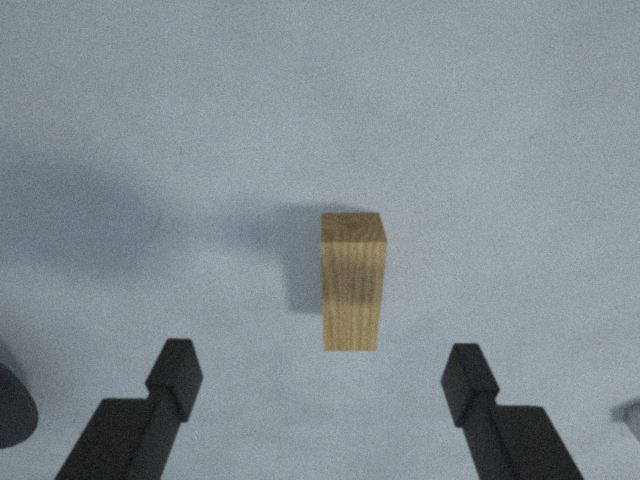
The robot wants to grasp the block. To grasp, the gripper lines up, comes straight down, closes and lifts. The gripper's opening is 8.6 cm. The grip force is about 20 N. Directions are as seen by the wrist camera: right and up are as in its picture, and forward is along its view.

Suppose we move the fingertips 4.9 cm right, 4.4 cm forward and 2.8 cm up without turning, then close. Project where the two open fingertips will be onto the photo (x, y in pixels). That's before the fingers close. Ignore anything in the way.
[334, 268] and [512, 271]

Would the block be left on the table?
Yes.

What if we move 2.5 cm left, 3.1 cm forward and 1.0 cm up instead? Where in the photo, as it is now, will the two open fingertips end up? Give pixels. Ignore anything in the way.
[167, 310] and [361, 313]

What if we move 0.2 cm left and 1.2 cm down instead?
[191, 394] and [438, 398]
